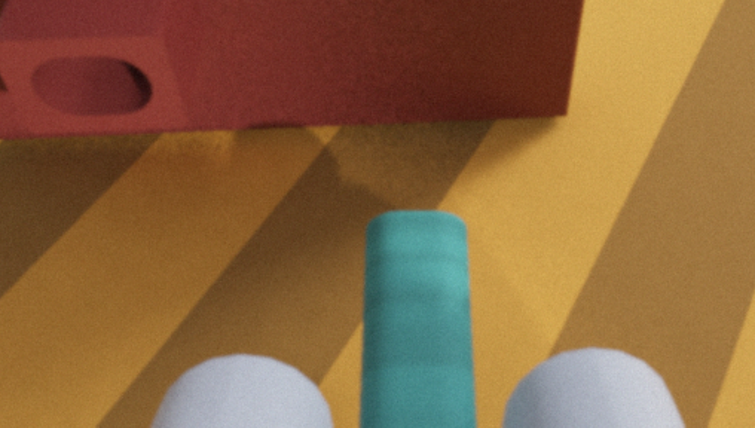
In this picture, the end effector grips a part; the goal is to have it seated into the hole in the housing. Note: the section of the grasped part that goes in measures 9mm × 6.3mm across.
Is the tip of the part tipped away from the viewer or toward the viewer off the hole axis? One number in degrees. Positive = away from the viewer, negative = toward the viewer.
-2

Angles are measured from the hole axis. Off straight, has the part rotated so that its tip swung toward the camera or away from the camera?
Toward the camera

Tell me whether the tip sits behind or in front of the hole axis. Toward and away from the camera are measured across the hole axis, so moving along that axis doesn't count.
Behind

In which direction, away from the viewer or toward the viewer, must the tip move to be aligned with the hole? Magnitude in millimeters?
3.8 mm toward

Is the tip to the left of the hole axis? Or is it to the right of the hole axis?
Right

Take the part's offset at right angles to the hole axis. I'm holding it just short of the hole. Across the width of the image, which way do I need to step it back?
To the left.

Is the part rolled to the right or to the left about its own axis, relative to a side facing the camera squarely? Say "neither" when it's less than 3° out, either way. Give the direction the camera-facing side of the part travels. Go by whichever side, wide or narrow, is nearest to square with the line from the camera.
neither

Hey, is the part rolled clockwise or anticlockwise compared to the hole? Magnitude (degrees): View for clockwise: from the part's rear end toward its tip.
1° clockwise

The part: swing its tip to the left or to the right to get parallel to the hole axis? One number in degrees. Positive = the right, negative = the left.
-1

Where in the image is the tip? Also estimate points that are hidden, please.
(416, 230)

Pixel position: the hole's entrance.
(92, 87)

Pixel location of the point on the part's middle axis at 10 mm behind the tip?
(417, 335)

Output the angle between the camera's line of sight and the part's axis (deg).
58

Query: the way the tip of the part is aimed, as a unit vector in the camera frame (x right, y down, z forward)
[-0.03, -0.74, 0.67]

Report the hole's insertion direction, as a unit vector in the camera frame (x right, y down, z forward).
[-0.06, -0.72, 0.69]

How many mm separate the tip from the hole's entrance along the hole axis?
9.9 mm

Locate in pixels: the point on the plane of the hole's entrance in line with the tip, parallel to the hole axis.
(412, 144)

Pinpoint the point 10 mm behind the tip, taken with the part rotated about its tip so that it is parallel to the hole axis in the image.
(421, 333)

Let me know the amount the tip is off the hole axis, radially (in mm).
29.4
